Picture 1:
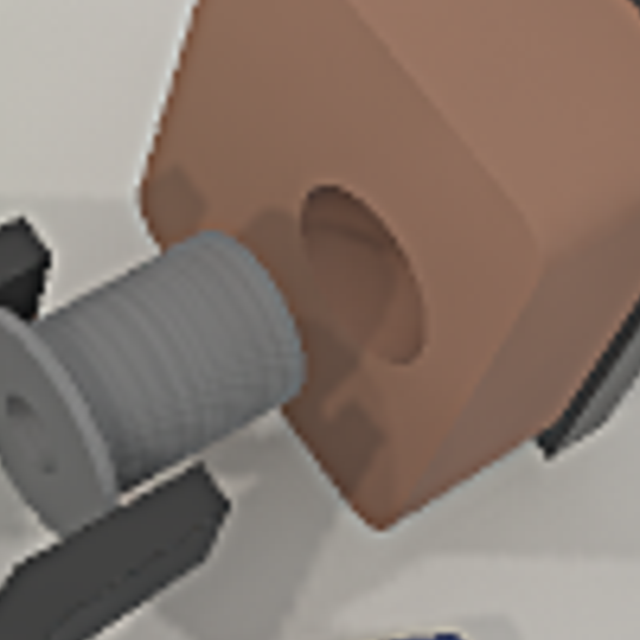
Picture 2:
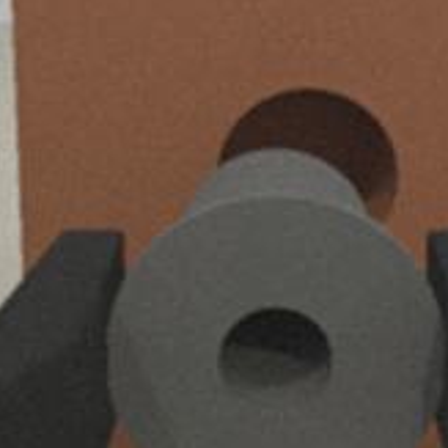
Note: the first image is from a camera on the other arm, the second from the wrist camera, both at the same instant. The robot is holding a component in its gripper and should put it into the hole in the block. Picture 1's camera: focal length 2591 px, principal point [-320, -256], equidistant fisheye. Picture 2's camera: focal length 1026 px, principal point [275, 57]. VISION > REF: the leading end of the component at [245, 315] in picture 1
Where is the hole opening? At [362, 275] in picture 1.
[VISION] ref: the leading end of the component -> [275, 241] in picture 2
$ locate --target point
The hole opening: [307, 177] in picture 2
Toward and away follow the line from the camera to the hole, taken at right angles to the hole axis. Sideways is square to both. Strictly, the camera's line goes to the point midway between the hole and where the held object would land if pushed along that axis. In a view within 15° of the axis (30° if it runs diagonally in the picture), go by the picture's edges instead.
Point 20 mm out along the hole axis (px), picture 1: [235, 348]
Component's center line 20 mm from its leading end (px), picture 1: [114, 388]
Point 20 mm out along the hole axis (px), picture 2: [312, 225]
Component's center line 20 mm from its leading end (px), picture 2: [275, 307]
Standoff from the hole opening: 14 mm
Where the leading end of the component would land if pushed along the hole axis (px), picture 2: [275, 206]
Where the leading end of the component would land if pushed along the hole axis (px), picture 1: [334, 265]
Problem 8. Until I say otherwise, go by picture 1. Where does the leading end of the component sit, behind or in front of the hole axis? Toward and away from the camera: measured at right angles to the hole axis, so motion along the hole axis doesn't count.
Behind
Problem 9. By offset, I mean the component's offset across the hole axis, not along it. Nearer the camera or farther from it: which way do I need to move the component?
Nearer the camera.
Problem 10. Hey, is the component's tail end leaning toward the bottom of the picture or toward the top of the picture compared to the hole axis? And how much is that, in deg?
0 degrees
